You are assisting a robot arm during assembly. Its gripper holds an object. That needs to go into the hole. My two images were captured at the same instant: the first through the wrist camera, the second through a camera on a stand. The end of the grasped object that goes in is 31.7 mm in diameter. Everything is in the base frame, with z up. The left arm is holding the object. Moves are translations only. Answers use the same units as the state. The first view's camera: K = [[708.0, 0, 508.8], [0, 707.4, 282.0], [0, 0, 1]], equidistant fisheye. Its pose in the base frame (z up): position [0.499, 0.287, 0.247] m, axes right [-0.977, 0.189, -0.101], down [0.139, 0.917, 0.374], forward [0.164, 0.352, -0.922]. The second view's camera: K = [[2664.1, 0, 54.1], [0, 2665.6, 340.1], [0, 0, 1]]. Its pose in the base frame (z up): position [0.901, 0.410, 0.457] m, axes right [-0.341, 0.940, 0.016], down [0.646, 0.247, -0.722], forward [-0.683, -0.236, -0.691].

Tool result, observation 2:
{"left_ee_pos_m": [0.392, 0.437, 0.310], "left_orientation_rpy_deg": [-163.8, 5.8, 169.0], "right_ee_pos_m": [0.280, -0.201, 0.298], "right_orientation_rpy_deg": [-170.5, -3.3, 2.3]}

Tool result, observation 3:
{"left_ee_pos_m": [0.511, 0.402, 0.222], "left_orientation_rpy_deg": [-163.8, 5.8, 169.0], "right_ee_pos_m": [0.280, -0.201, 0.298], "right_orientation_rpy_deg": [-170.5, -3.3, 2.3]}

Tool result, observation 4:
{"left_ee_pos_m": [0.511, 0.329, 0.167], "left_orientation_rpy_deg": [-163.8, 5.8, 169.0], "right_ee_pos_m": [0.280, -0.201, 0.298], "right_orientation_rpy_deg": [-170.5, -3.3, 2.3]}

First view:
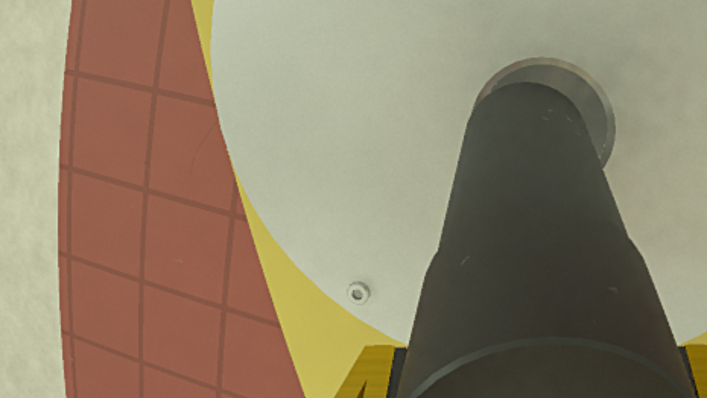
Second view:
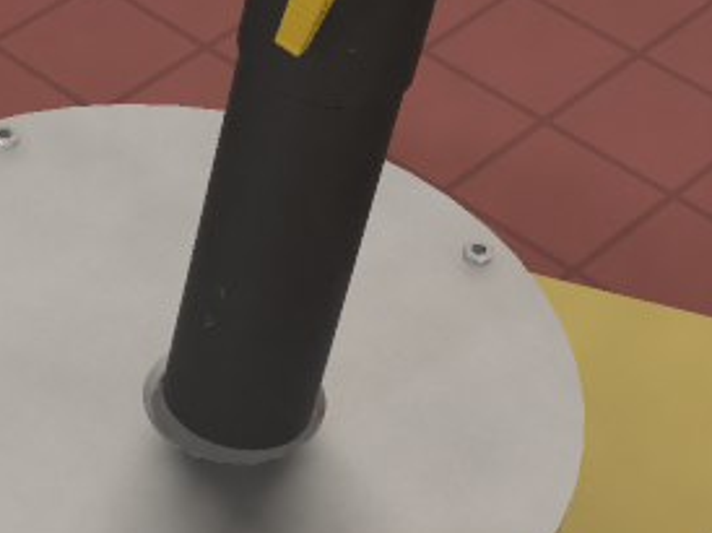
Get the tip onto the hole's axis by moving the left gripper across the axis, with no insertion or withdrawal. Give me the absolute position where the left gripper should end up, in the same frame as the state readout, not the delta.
[0.507, 0.327, 0.167]
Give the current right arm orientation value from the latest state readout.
[-170.5, -3.3, 2.3]
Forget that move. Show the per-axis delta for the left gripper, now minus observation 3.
[0.000, -0.073, -0.055]
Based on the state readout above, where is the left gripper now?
[0.511, 0.329, 0.167]
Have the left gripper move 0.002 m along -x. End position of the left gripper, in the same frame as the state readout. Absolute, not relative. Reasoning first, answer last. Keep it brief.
Now at [0.511, 0.329, 0.167]
Move by [-0.002, 0.000, 0.000]
x: 0.511 - 0.002 = 0.509
y: 0.329 + 0.000 = 0.329
z: 0.167 + 0.000 = 0.167
Answer: [0.509, 0.329, 0.167]
